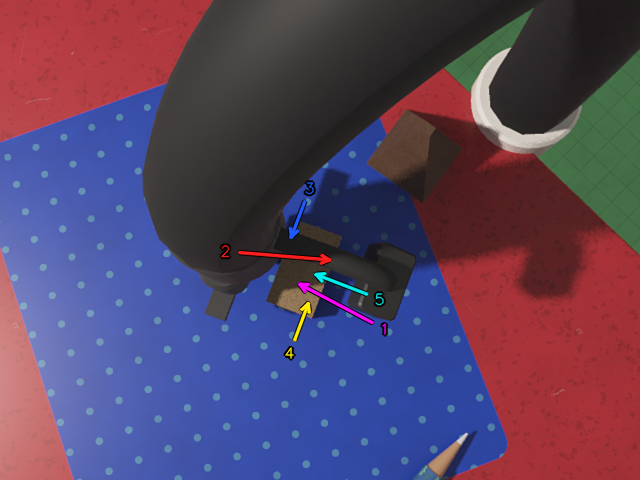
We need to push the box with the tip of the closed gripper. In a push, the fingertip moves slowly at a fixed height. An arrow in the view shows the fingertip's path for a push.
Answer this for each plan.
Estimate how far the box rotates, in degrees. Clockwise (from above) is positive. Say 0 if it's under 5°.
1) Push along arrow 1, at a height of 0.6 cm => 27
